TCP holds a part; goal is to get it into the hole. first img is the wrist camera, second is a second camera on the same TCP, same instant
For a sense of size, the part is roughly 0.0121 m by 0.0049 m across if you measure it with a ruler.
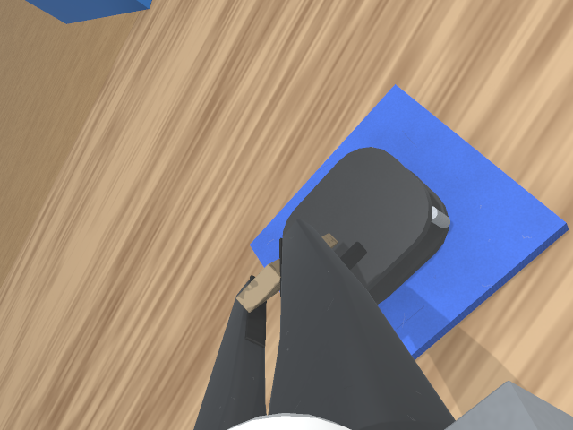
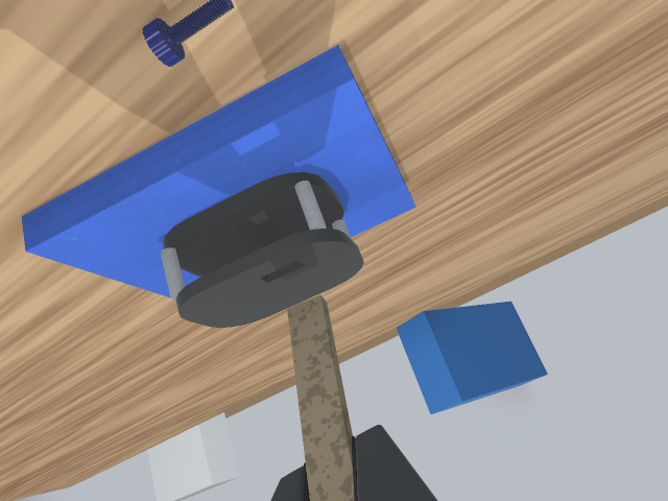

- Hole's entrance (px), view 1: (350, 258)
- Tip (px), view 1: (322, 248)
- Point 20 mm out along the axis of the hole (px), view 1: (324, 250)
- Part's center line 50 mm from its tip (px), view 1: (279, 275)
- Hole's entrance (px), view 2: (282, 271)
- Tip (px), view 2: (307, 305)
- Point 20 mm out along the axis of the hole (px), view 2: (301, 329)
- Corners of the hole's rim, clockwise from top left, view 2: (259, 278), (297, 260), (305, 265), (268, 282)
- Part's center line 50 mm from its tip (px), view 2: (330, 456)
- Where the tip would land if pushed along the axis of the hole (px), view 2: (296, 272)
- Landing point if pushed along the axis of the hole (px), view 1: (338, 253)

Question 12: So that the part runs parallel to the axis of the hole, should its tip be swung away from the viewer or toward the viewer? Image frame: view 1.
Toward

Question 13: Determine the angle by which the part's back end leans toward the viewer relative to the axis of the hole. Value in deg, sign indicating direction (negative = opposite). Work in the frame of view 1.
21

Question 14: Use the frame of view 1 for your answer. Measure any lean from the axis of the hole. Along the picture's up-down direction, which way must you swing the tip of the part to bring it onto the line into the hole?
Downward

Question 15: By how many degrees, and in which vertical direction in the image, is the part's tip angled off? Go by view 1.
12° up

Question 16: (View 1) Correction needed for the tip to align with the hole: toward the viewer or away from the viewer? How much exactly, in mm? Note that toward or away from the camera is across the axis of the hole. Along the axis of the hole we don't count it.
Toward, 6 mm

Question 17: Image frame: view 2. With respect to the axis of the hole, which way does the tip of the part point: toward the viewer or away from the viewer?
Away

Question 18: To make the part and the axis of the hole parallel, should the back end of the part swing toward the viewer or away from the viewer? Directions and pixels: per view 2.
Away

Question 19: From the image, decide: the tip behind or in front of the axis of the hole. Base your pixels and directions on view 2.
Behind

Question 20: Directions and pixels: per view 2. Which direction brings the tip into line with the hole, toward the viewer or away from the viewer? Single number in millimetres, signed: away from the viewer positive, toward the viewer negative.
-4
